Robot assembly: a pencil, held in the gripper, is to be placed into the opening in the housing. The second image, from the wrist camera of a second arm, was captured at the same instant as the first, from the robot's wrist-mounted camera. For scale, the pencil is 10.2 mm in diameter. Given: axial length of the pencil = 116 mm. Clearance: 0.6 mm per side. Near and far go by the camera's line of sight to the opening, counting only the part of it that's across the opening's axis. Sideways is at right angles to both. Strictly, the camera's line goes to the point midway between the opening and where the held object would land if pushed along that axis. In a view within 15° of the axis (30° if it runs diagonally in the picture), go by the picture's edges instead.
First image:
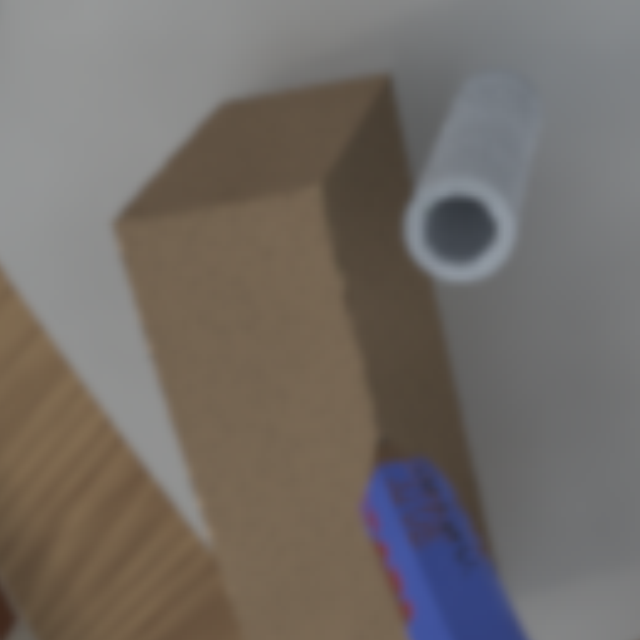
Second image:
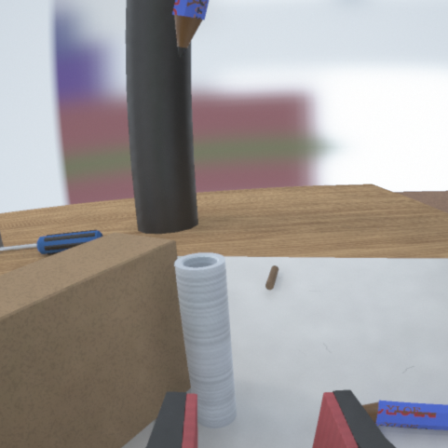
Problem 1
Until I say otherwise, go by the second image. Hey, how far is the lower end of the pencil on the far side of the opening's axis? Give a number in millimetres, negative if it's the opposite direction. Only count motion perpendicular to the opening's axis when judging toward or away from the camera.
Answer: 1.0

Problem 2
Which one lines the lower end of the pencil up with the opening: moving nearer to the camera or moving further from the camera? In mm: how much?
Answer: 1.0 mm nearer

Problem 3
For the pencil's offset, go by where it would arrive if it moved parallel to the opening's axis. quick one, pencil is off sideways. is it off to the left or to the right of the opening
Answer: to the left

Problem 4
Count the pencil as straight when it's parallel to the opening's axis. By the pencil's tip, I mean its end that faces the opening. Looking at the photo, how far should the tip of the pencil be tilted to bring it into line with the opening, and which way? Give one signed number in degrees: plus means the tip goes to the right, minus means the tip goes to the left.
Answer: 14°

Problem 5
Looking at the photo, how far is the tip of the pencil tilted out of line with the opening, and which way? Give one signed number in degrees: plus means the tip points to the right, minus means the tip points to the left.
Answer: -14°

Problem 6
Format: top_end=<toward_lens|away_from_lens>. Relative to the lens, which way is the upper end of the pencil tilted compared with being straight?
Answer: top_end=toward_lens

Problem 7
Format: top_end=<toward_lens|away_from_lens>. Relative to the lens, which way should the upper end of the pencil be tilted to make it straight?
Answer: top_end=away_from_lens
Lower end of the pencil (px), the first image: [381, 441]
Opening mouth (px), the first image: [459, 230]
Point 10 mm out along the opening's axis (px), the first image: [451, 254]
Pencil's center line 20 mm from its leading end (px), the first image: [421, 533]
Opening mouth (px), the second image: [199, 260]
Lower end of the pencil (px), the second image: [180, 57]
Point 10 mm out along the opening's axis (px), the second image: [197, 231]
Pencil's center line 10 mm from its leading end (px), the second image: [186, 25]
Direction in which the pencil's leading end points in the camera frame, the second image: [-0.22, 0.83, 0.51]
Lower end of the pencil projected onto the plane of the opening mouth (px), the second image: [195, 260]
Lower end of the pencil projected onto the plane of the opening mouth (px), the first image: [448, 232]

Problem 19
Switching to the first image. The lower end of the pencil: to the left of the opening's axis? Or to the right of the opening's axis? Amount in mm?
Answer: 1.5 mm left
